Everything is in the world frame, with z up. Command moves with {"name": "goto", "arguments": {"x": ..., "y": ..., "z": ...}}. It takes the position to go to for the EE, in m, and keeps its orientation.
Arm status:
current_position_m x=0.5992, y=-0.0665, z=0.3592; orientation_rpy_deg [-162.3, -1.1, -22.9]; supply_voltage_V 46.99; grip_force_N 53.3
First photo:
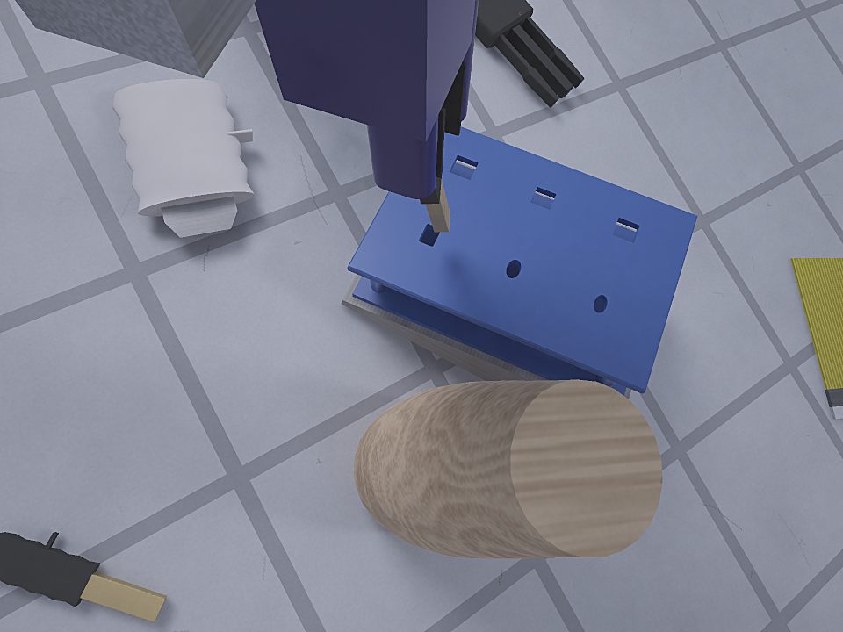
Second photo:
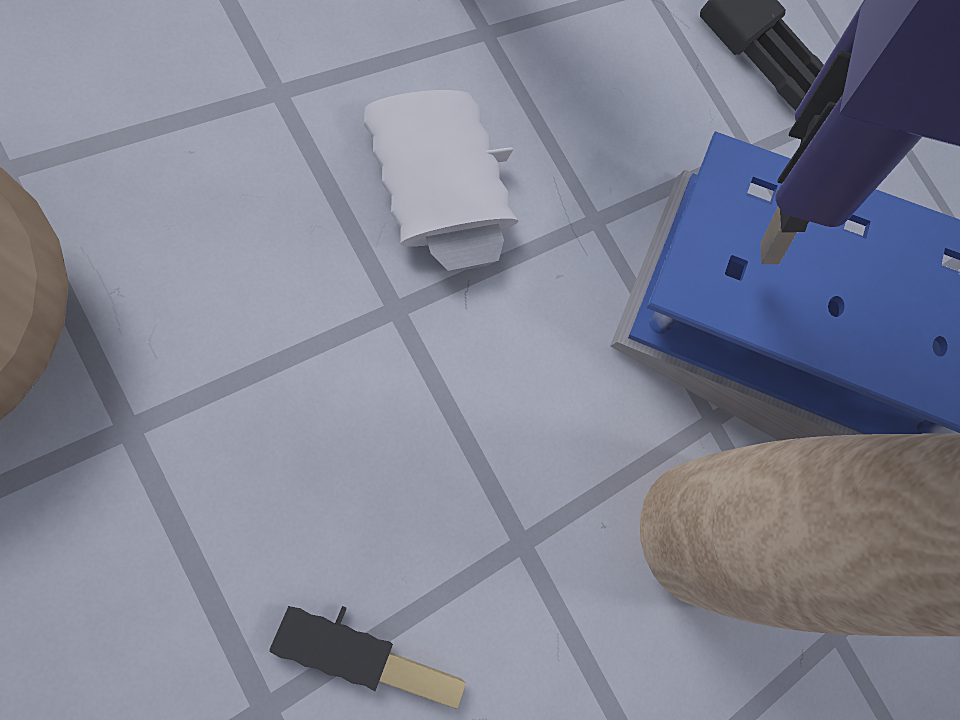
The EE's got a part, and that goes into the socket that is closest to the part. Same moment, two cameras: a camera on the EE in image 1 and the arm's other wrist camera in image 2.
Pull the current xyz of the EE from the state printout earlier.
x=0.5992, y=-0.0665, z=0.3592

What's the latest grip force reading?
53.3 N
